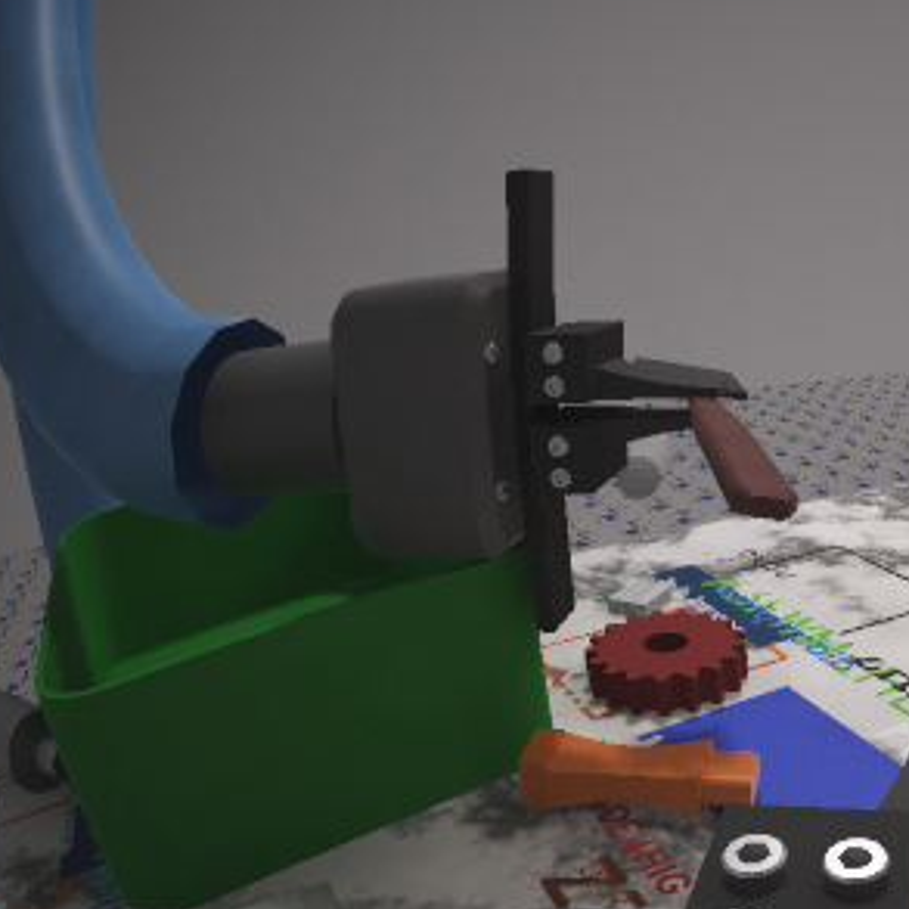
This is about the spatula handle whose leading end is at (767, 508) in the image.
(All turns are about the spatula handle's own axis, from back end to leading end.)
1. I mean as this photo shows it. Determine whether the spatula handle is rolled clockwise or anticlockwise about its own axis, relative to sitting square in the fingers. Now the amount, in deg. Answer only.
Clockwise, 12°

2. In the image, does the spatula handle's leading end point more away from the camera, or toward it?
Toward

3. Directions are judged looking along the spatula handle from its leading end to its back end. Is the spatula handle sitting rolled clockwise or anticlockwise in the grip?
Clockwise

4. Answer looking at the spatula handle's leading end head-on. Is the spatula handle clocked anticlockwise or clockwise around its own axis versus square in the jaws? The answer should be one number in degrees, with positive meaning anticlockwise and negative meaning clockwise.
-12
